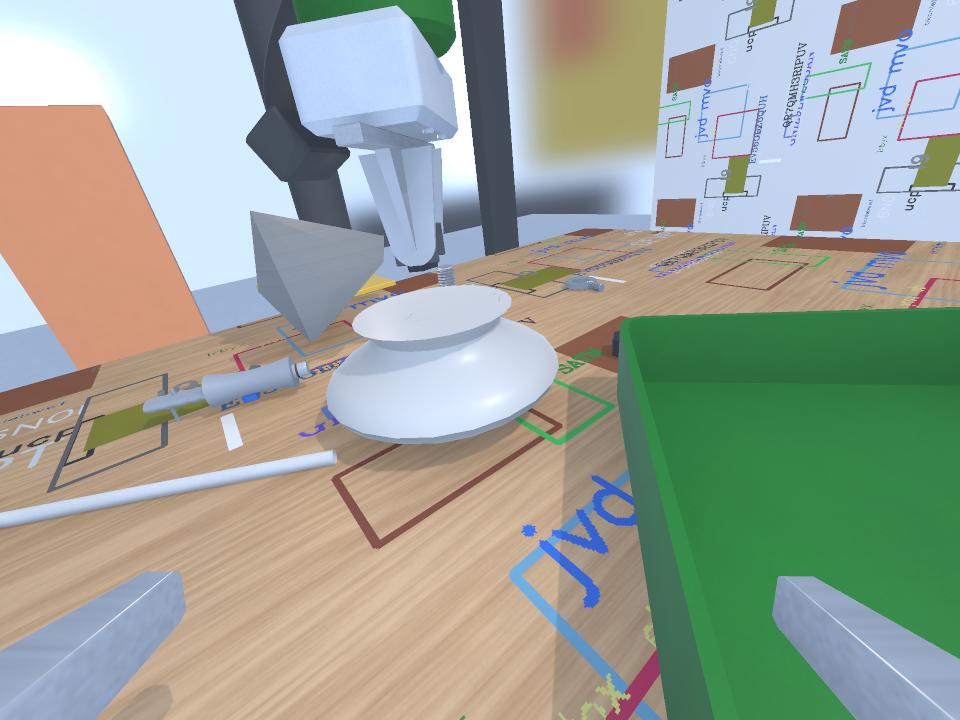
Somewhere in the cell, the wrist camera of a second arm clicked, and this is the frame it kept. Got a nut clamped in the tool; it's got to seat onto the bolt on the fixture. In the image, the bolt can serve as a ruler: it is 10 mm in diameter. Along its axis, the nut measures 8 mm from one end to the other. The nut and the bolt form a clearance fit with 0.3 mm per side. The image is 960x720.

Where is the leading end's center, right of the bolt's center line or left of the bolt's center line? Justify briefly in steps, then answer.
Leading end at (423, 267), bolt at (444, 266)
Gap along the axis ≈ 0.7 mm
Pushed straight on, it lands at (424, 269)
Its miss has a component of 20.5 px left
Scale that way ≈ 1.82 px/mm
Offset = 20.5 / 1.82 = 11.3 mm
Answer: Left
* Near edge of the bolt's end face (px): (445, 268)
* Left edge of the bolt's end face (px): (435, 267)
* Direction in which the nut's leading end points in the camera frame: [0.18, 0.88, 0.43]
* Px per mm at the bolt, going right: 1.8
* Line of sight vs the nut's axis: 79 degrees
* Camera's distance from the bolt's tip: 21.7 cm
